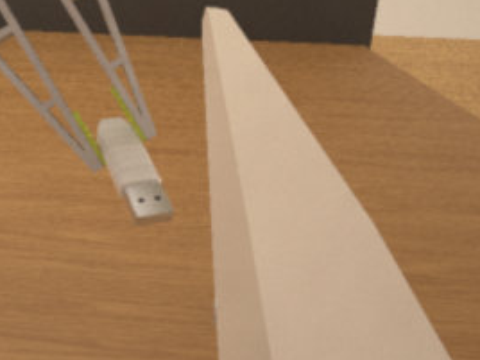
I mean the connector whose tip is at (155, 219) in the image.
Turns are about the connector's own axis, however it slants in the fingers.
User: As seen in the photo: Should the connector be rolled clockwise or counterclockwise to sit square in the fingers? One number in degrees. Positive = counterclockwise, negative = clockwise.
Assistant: 30.5
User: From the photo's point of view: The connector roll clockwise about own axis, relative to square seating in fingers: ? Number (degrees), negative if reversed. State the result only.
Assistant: 30.5
